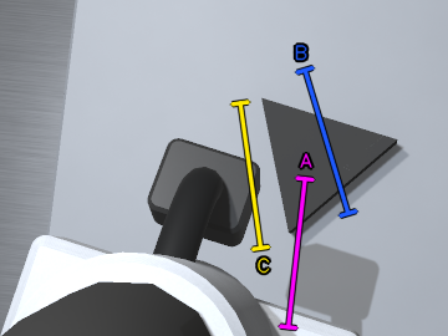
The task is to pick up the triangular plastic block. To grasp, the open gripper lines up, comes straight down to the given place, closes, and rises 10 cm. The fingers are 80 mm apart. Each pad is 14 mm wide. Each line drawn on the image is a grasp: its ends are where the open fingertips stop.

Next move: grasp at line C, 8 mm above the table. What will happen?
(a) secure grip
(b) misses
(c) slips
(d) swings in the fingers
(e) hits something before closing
b
